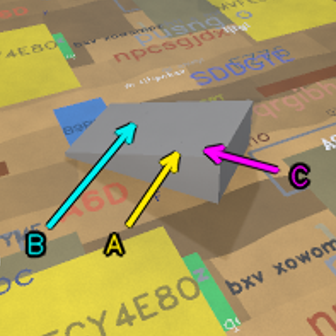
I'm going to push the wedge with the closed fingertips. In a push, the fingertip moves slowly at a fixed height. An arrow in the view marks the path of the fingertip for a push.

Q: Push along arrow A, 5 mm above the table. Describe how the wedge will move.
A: It slides along with almost no turn.
